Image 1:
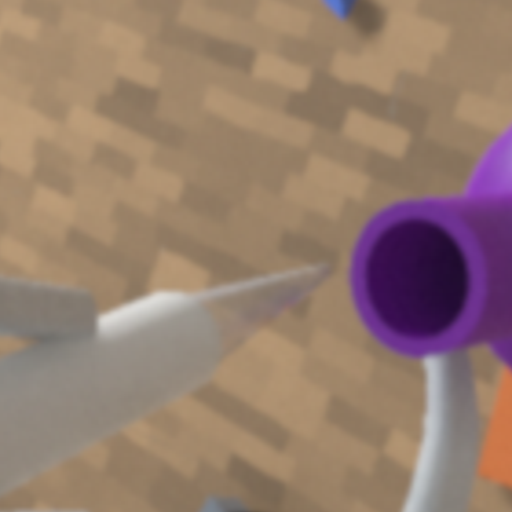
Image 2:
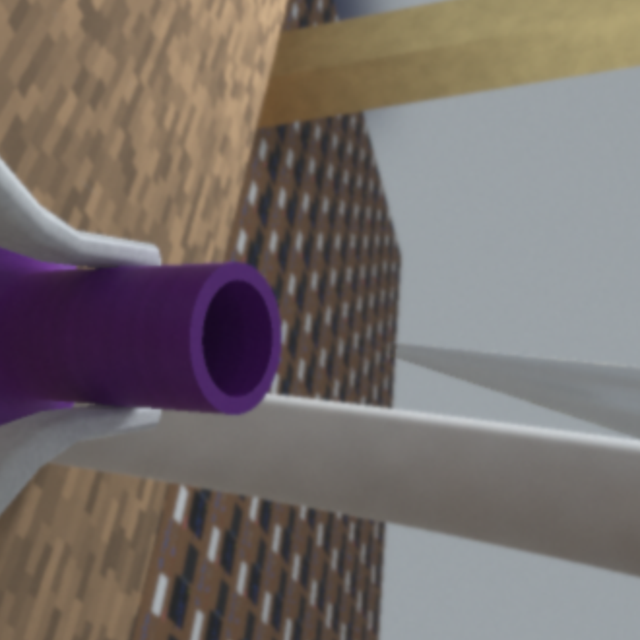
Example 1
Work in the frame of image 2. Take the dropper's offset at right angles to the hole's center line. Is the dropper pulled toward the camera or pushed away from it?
pushed
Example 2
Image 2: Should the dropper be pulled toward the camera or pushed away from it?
pulled
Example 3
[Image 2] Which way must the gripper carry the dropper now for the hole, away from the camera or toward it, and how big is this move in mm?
Toward the camera, 2.2 mm.
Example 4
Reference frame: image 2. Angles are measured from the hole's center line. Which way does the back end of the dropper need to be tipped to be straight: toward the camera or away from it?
The back end needs to be tipped away from the camera.
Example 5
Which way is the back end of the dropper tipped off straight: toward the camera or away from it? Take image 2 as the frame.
The back end is tipped toward the camera.
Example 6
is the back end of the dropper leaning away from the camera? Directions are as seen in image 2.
no
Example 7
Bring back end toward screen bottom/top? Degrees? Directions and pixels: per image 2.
Toward screen top, 9°
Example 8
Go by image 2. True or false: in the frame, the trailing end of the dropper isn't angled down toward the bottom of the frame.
False
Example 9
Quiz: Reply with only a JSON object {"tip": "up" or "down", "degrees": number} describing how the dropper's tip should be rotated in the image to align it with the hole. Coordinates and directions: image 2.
{"tip": "down", "degrees": 9}
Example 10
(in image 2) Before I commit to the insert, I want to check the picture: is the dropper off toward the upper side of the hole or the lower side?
It's off toward the lower side in the picture.
